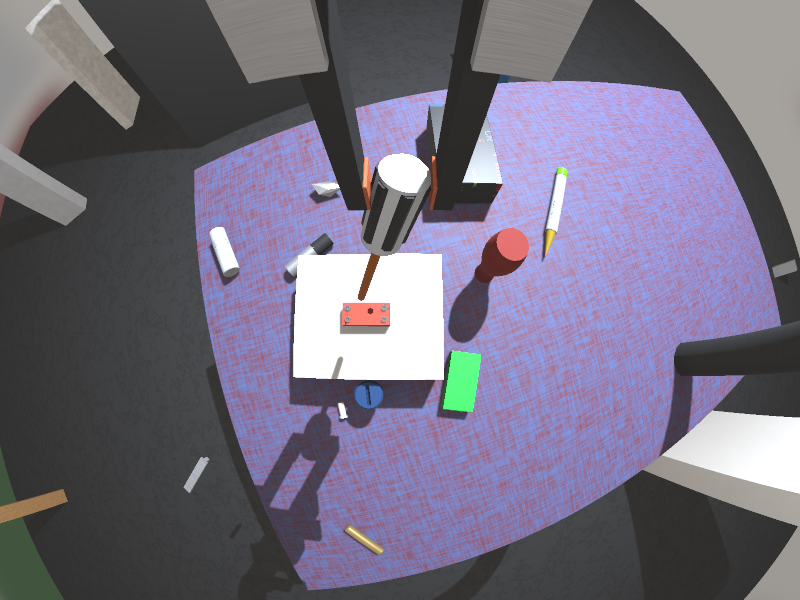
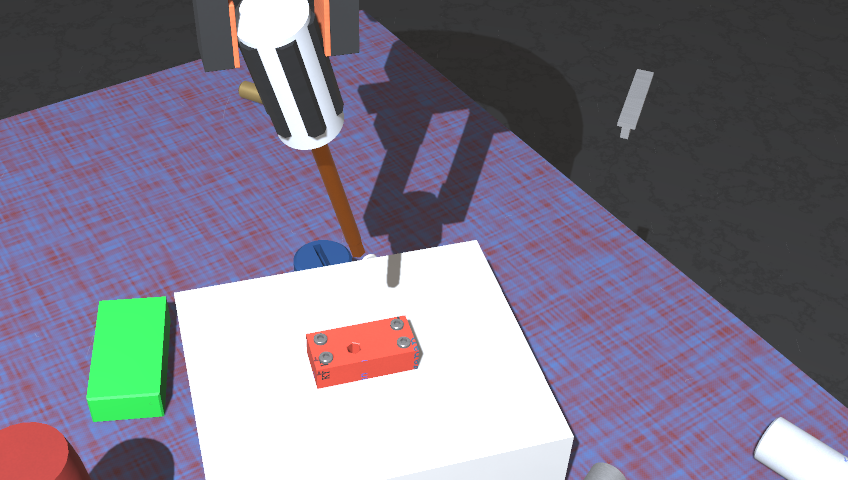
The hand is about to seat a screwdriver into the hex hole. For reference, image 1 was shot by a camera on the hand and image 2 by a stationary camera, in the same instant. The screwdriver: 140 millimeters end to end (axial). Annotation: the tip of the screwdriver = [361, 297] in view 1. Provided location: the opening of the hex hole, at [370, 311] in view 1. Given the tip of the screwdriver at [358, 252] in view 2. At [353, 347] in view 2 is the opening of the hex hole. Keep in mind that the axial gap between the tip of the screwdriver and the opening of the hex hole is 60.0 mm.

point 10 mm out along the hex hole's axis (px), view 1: [369, 309]
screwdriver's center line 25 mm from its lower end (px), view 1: [365, 284]
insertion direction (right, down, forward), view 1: [0.00, 0.17, 0.99]
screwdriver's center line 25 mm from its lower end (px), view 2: [346, 218]
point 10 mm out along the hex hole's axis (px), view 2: [353, 332]
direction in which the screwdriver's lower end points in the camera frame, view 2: [0.14, 0.52, 0.84]
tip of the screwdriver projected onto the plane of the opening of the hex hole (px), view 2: [359, 351]
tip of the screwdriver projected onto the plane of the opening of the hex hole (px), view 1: [368, 308]
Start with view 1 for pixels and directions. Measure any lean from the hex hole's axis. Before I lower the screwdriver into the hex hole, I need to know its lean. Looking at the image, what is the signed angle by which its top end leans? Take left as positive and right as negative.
-14°
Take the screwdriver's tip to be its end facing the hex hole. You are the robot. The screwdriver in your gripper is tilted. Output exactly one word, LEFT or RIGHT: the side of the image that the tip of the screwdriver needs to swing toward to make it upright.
RIGHT
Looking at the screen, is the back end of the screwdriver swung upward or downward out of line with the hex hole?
upward
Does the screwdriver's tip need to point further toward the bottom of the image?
No
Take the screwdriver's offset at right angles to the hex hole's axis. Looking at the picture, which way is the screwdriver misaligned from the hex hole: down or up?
Up
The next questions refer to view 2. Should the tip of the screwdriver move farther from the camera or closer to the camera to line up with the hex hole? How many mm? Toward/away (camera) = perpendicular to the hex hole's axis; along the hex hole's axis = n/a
2.0 mm farther
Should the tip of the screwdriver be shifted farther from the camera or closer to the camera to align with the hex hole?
farther
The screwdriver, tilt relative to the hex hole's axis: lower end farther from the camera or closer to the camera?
farther
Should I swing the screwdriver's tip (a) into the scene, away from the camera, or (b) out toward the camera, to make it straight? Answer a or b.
b
